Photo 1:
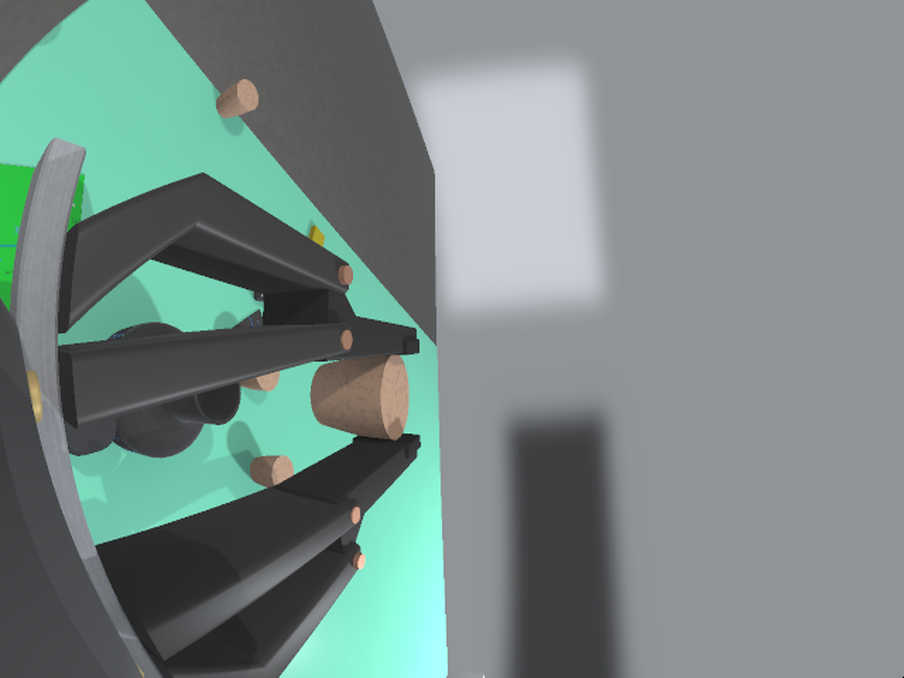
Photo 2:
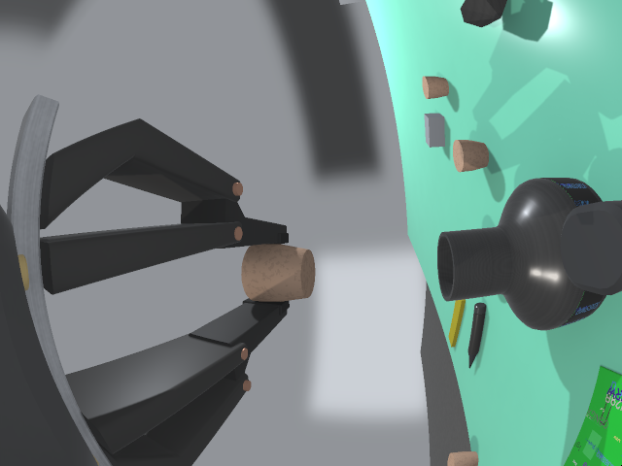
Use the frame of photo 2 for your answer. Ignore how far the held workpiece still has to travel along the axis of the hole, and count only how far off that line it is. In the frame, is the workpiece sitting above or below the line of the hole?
Above

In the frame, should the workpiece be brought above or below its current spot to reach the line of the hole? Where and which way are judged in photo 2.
Below

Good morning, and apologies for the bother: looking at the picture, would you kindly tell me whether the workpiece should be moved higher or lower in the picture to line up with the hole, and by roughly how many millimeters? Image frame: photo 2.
Lower, by 1 mm

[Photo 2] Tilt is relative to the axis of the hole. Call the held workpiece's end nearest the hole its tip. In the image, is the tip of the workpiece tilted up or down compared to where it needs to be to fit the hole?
down

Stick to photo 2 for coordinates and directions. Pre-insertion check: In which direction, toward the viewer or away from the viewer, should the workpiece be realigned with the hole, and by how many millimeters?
Away from the viewer, 5 mm

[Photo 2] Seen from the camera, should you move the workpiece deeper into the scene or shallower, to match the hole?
Deeper

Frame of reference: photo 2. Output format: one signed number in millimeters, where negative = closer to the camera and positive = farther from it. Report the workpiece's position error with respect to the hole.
-5
